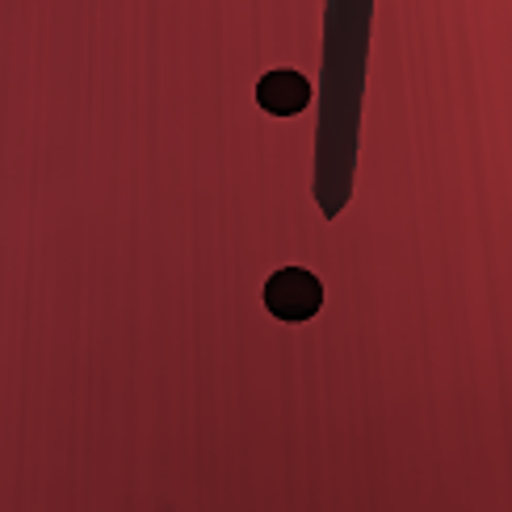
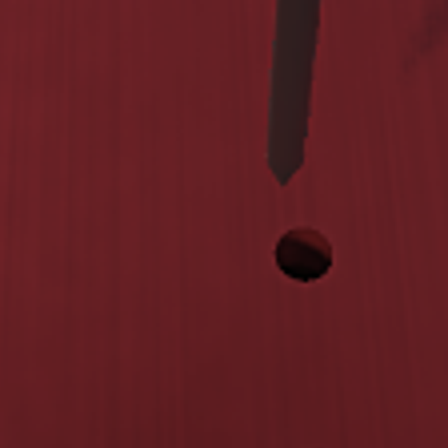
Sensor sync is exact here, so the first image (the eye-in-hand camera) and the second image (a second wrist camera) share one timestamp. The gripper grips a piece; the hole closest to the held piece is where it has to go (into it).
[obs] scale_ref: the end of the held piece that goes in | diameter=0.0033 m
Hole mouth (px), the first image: (293, 294)

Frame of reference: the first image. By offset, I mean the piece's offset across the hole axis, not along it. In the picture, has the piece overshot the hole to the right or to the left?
It has overshot to the right.

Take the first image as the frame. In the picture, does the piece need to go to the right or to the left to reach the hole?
It needs to go to the left.
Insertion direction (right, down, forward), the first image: [0.00, 0.60, 0.80]
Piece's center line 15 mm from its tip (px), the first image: (338, 124)
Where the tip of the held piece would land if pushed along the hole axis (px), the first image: (326, 291)
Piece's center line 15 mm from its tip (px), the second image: (290, 93)
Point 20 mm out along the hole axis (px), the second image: (321, 146)
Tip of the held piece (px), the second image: (282, 184)
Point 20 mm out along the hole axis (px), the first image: (295, 185)

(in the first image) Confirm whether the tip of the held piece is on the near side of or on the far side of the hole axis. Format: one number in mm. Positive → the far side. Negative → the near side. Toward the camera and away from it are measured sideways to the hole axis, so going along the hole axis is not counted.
0
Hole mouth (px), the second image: (303, 254)
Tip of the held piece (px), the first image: (329, 218)
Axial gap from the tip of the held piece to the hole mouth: 14 mm
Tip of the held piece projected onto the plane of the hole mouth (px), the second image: (272, 256)
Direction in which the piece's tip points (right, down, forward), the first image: [-0.02, 0.60, 0.80]

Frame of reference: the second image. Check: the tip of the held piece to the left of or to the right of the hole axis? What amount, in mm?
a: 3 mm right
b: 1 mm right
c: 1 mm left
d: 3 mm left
d

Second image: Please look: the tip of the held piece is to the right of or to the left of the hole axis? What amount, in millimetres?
3 mm left
